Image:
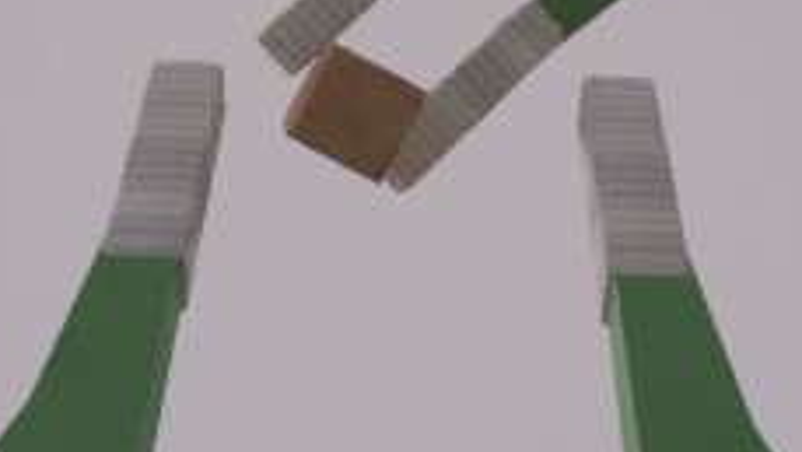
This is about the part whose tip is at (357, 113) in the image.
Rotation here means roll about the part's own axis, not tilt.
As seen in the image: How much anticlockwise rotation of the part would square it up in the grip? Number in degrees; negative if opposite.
-20

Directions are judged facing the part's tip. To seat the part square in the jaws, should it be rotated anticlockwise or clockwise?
Clockwise

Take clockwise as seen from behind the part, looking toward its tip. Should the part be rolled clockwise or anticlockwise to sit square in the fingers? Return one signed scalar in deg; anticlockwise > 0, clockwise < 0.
+20
